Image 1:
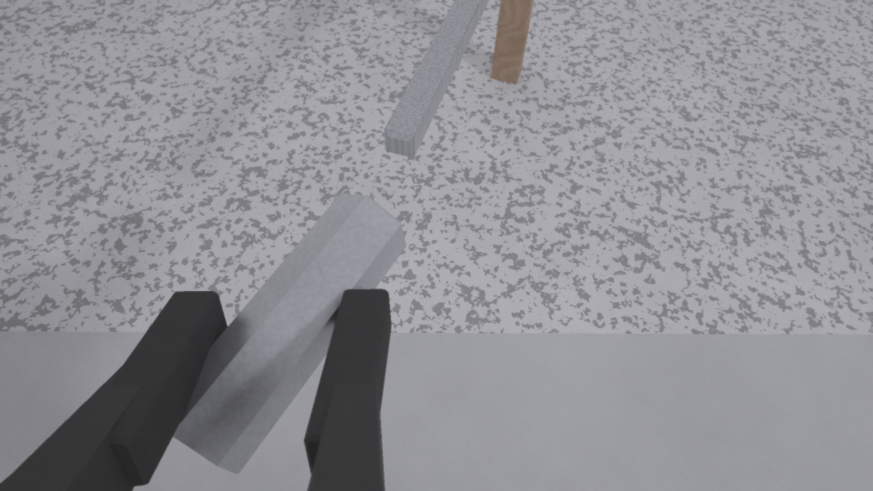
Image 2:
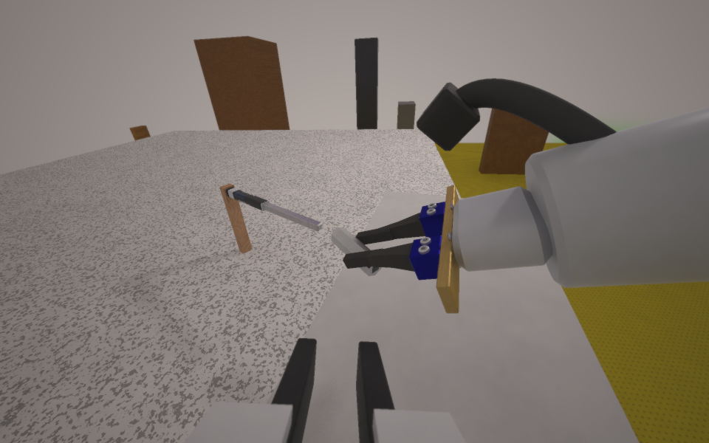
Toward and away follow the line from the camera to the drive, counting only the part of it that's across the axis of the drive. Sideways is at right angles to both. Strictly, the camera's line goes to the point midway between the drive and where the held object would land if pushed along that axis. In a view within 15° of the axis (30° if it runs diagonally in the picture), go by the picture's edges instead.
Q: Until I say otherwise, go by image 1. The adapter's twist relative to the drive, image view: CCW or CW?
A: CCW

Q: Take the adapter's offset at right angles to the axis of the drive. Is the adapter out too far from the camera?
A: Yes

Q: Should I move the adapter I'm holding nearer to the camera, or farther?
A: I should move it nearer.

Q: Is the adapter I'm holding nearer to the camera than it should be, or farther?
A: It's farther than it should be.

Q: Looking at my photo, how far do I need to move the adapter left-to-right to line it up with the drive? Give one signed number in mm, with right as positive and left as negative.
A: -2.2 mm

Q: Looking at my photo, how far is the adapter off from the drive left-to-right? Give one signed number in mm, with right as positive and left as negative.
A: +2.2 mm

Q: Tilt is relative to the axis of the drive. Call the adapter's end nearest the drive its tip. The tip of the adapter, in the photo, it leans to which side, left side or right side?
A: right

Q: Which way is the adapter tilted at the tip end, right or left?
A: Right

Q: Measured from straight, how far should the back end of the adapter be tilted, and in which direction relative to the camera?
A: 13°, toward the camera

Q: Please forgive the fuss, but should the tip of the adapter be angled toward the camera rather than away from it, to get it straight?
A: No

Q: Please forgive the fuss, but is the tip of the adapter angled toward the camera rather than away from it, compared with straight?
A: Yes
